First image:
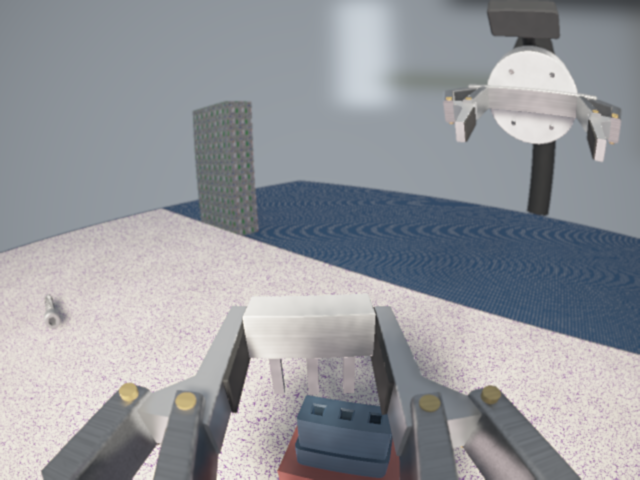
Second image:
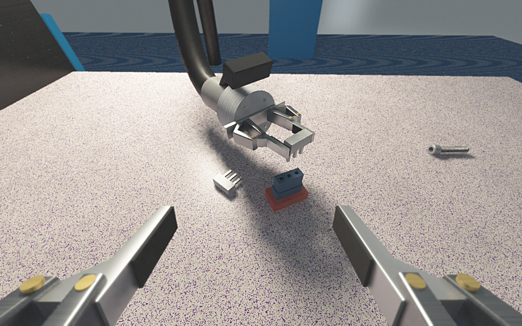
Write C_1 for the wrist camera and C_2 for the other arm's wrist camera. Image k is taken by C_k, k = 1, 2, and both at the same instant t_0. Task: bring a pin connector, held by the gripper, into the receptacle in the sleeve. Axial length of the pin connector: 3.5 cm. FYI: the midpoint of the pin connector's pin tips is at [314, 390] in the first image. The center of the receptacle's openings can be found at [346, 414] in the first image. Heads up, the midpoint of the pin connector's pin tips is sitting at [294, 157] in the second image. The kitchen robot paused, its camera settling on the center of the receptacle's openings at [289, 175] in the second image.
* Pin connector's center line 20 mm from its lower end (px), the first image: [311, 345]
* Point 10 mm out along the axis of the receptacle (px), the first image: [347, 399]
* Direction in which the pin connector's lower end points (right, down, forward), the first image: [0.03, 0.96, 0.28]
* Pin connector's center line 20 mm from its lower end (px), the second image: [296, 145]
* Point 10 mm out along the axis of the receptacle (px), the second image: [289, 170]
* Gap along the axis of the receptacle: 22 mm
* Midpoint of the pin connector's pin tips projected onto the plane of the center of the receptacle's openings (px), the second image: [292, 168]
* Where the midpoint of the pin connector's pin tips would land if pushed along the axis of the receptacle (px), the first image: [315, 427]
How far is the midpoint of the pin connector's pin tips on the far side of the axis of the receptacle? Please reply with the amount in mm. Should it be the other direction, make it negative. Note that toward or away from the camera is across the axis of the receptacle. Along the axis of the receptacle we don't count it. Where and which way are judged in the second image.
14
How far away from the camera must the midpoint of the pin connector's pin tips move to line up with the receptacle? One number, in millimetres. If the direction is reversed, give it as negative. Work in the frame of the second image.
-14
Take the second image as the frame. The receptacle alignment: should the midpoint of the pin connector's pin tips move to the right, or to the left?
Left
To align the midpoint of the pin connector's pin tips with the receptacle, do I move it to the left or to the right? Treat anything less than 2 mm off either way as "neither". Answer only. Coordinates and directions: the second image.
Left
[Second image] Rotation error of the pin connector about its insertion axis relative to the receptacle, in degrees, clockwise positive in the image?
-15
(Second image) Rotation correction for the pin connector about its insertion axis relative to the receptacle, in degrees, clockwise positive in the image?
+15
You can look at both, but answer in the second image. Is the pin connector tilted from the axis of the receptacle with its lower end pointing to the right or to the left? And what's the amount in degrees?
3 degrees left
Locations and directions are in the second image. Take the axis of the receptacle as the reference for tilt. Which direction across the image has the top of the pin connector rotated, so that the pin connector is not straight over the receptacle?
Right
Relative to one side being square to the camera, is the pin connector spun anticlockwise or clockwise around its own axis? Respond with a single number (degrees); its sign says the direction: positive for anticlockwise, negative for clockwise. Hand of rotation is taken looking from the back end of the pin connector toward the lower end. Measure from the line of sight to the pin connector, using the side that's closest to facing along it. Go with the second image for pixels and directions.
-34
